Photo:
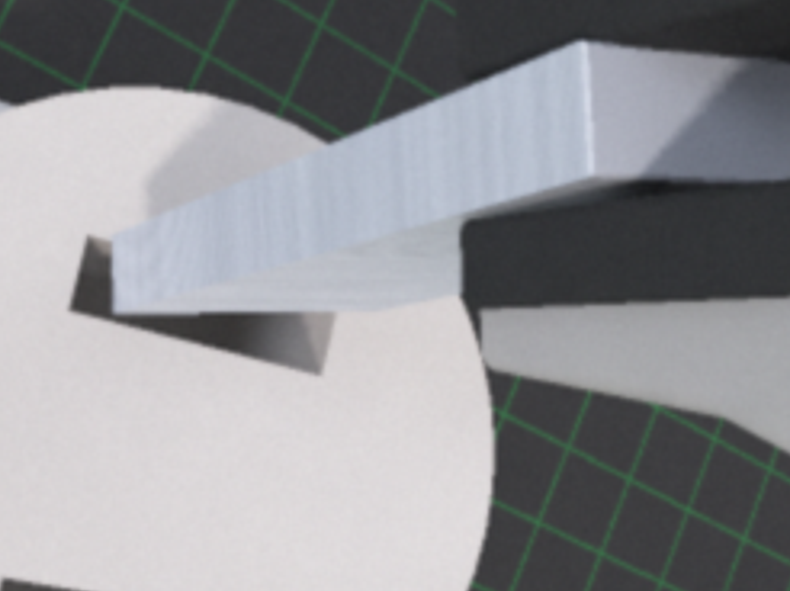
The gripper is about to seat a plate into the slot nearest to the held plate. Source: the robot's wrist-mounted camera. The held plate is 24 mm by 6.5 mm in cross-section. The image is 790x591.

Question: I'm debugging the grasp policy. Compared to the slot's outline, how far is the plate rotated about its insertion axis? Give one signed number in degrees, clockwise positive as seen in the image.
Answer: -15°
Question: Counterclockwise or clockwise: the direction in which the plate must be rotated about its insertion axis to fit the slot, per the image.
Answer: clockwise
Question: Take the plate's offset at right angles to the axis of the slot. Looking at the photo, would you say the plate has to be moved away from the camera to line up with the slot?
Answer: No
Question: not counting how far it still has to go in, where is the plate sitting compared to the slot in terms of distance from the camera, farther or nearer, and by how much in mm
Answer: farther, 0.8 mm
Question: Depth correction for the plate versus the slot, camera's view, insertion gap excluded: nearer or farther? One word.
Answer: nearer
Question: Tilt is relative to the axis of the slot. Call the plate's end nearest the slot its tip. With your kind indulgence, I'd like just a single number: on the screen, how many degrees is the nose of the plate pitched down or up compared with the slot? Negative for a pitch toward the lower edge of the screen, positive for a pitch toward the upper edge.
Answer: -3°
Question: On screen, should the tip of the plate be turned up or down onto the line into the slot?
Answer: up
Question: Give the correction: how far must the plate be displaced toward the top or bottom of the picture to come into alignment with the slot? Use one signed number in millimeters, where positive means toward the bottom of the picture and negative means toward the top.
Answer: +2.6 mm
